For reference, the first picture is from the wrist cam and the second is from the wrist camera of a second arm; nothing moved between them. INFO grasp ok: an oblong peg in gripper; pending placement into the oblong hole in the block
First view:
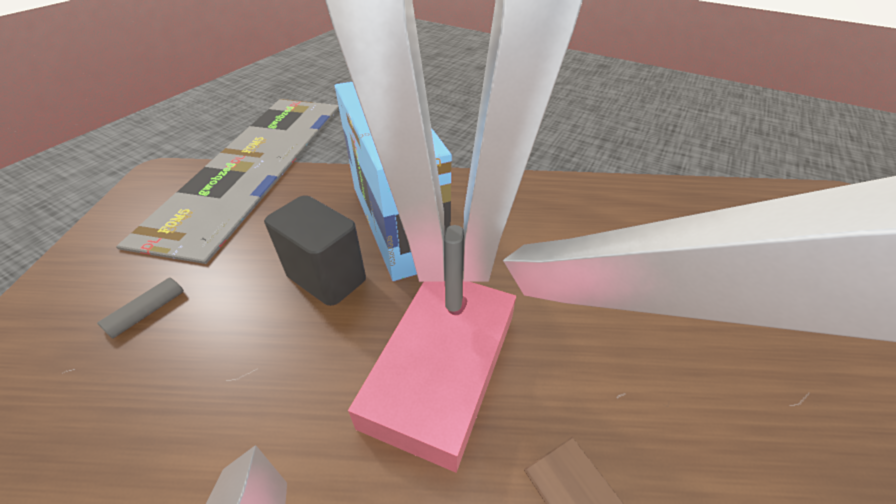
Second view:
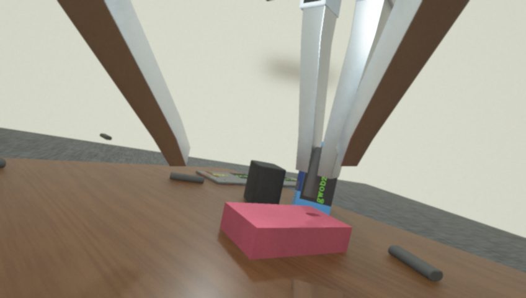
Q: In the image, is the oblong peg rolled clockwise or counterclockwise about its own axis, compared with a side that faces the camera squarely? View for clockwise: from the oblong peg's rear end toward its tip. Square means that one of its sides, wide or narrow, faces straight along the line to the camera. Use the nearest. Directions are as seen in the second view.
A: clockwise

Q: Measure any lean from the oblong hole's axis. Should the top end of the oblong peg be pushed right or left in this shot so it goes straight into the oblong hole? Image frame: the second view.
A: Left.

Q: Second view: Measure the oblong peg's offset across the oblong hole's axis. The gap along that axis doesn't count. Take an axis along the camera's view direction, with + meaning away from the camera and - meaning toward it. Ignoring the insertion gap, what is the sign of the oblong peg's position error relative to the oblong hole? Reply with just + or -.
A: -

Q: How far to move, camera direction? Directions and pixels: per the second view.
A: 6.1 mm away from the camera.

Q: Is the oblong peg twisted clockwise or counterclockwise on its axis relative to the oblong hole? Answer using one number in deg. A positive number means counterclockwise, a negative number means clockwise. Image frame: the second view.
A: 15

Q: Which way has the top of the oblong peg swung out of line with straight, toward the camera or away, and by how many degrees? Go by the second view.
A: Away from the camera, 7°

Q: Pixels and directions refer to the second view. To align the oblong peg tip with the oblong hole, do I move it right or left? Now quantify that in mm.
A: right, 4.5 mm

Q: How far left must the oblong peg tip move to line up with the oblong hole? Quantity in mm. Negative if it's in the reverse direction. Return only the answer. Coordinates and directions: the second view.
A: -4.5

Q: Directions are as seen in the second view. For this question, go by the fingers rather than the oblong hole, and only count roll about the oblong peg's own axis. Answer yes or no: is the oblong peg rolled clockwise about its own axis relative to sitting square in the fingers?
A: yes
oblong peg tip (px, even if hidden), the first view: (454, 302)
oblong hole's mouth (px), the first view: (457, 304)
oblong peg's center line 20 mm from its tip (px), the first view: (453, 259)
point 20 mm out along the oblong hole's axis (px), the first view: (458, 270)
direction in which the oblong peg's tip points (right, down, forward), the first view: [0.00, 0.79, 0.62]
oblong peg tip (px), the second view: (309, 197)
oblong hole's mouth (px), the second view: (313, 214)
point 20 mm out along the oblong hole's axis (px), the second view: (320, 183)
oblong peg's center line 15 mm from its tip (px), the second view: (315, 173)
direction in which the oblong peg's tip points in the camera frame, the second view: [-0.27, 0.96, -0.06]
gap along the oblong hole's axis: 10.8 mm
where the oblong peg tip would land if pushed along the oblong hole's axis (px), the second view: (305, 214)
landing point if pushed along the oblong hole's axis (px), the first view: (453, 320)

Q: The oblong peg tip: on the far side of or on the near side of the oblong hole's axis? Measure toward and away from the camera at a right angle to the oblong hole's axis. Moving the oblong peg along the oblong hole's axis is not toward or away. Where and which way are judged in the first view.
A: near side

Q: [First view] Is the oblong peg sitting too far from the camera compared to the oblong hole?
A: No
